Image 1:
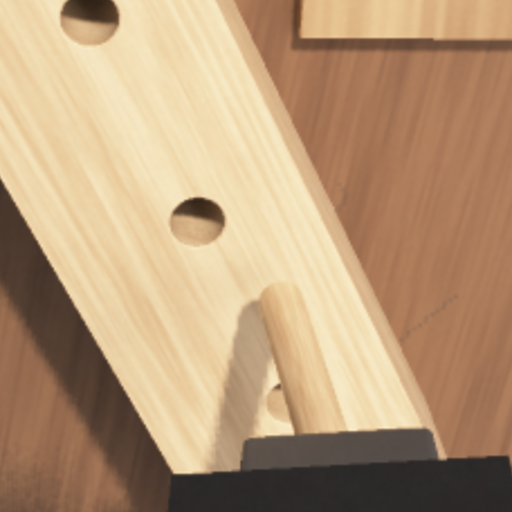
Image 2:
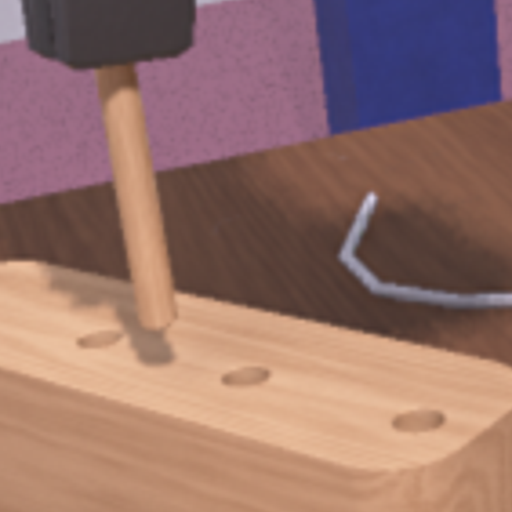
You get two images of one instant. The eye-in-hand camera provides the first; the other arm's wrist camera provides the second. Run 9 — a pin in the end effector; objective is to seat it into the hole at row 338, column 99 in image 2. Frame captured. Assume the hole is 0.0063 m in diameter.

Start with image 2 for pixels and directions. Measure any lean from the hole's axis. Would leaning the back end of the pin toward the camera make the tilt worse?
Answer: Yes
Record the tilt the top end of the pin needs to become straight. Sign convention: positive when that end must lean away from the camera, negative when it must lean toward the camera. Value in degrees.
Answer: 3°
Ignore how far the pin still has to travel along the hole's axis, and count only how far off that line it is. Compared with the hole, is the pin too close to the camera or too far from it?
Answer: Too close
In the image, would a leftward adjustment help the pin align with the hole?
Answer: Yes
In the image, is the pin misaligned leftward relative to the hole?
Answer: No
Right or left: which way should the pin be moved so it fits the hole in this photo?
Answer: left
